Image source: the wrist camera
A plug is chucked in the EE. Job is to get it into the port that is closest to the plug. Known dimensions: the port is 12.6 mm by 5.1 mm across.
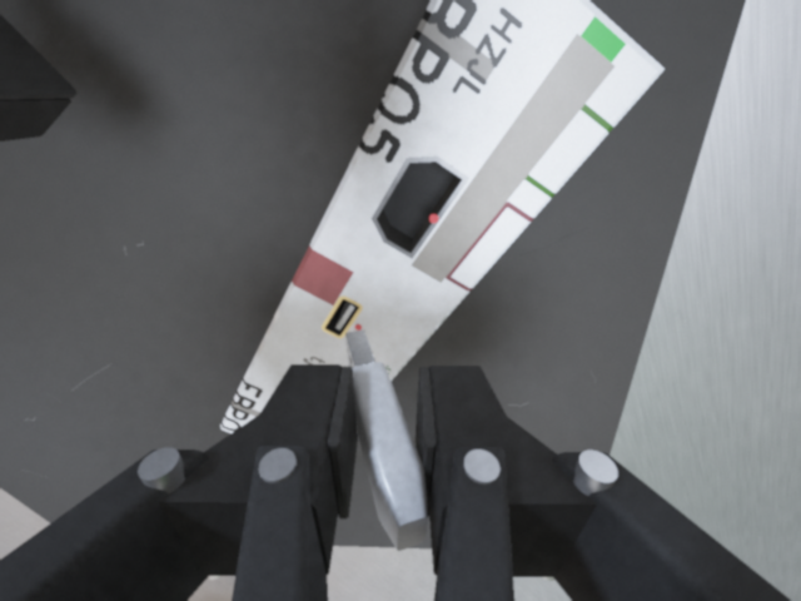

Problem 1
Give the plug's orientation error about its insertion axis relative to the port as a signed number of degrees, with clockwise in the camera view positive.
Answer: -29.5°
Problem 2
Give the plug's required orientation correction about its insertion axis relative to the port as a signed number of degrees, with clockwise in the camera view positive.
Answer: 29.5°
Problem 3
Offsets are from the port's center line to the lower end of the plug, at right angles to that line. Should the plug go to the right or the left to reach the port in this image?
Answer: The left
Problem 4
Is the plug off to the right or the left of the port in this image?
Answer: The right
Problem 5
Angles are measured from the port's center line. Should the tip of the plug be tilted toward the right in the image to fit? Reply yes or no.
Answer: yes
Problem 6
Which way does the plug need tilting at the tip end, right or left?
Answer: Right
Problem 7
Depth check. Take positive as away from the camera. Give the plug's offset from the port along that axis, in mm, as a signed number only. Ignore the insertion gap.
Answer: -4
